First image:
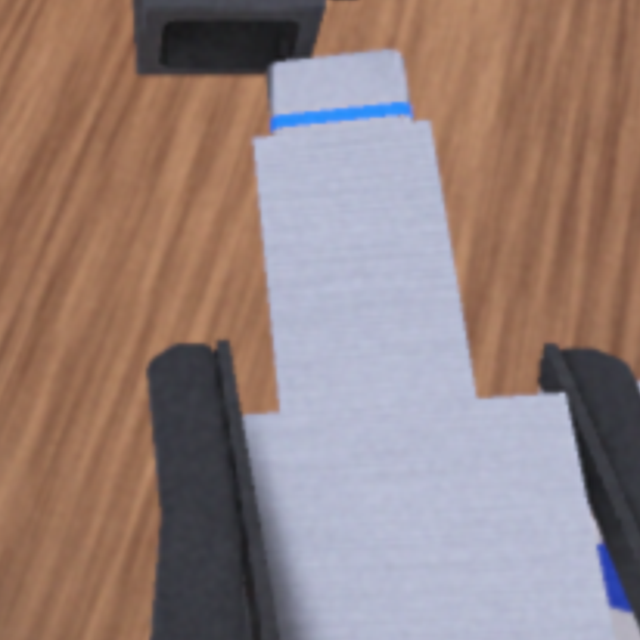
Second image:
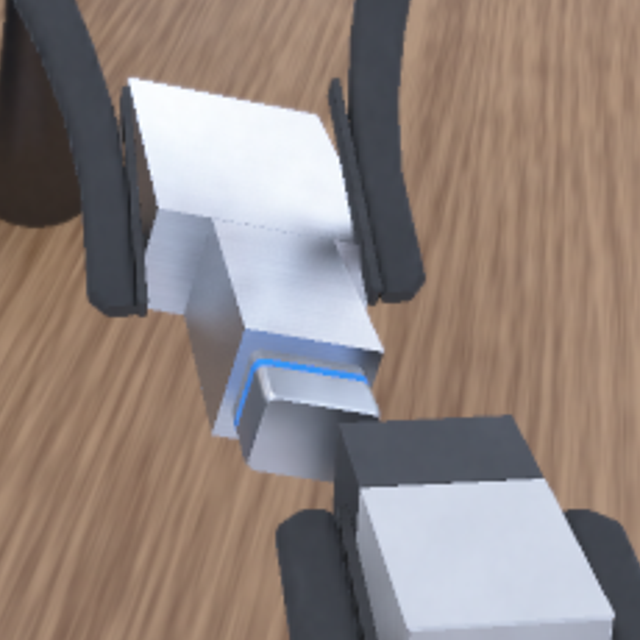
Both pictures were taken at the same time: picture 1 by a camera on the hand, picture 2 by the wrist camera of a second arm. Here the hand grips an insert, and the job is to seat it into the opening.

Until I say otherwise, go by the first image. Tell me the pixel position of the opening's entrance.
(228, 44)
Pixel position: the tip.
(336, 75)
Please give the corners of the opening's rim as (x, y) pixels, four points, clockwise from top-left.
(163, 20), (302, 20), (289, 67), (157, 67)
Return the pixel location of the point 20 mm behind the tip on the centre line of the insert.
(362, 268)
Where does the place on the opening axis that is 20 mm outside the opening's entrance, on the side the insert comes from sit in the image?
(244, 227)
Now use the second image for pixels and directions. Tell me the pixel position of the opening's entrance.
(419, 472)
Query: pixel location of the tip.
(314, 442)
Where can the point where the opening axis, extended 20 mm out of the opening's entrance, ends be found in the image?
(373, 358)
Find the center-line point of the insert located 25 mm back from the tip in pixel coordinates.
(271, 316)
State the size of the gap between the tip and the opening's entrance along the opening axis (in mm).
4.2
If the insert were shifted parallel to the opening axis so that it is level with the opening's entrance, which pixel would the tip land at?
(322, 469)
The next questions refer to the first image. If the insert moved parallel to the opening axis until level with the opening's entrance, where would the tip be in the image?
(331, 39)
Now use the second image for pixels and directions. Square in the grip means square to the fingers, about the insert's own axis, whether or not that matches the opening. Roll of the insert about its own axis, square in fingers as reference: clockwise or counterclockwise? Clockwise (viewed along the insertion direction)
counterclockwise
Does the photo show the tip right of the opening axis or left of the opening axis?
left
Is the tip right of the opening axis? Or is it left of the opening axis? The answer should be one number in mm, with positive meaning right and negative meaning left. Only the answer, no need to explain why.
-9.7
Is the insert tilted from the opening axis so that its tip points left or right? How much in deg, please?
1.2 deg right
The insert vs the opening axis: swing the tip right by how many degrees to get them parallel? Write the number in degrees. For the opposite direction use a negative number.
-1.2
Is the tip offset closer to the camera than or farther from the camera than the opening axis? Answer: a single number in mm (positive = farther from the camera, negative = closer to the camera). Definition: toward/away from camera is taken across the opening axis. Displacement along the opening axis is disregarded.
-4.6
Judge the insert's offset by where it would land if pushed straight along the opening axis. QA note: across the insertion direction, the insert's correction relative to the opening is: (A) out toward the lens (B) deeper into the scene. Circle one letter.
B
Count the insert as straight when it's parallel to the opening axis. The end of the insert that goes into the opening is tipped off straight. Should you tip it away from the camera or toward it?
away
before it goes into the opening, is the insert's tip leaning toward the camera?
yes
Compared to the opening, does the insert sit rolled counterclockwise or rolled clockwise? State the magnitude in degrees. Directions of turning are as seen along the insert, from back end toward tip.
14.1 deg counterclockwise
